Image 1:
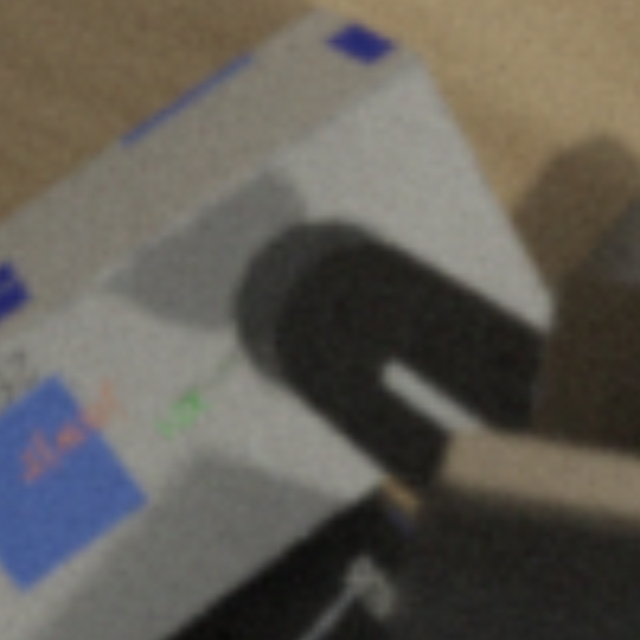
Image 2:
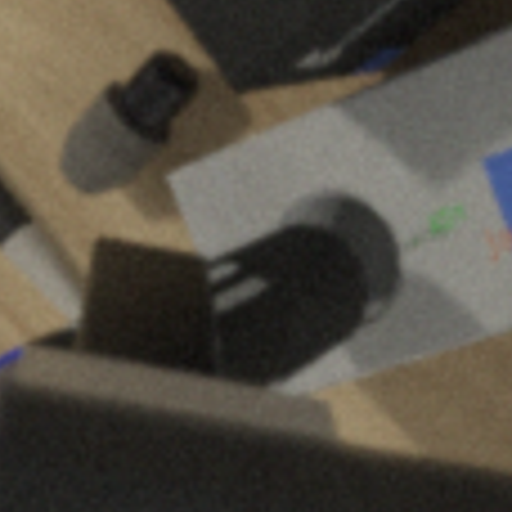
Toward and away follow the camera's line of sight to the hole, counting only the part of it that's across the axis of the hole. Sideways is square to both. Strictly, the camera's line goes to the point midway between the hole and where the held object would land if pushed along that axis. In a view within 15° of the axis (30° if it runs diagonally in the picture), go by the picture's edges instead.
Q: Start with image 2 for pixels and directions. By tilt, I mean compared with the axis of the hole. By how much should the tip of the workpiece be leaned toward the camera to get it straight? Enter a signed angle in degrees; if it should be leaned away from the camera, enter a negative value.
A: -3°
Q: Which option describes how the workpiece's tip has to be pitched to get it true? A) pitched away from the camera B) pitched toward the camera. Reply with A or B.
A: A
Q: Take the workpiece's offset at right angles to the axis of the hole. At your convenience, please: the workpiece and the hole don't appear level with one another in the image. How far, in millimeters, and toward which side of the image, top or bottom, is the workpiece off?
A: Toward the bottom, 1.9 mm
